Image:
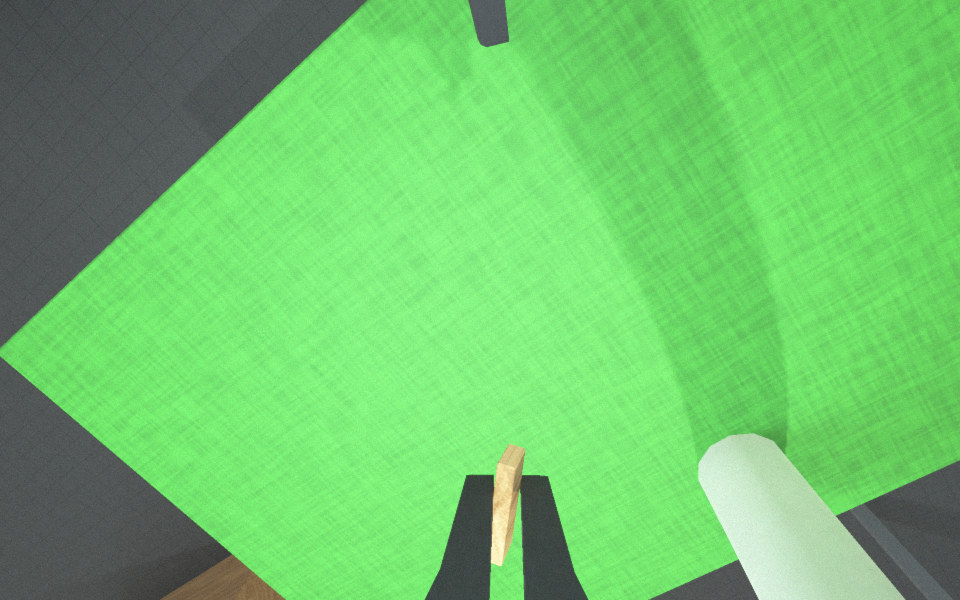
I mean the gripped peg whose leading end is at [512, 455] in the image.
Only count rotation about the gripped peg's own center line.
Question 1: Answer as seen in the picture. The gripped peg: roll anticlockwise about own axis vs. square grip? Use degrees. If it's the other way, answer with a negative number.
-18
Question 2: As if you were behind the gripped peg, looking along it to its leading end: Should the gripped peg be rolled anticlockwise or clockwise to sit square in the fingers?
Clockwise
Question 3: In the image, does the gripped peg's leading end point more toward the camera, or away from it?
Toward
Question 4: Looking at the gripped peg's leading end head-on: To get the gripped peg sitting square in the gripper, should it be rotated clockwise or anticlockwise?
Anticlockwise
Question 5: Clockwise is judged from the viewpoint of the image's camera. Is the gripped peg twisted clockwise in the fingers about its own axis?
Yes
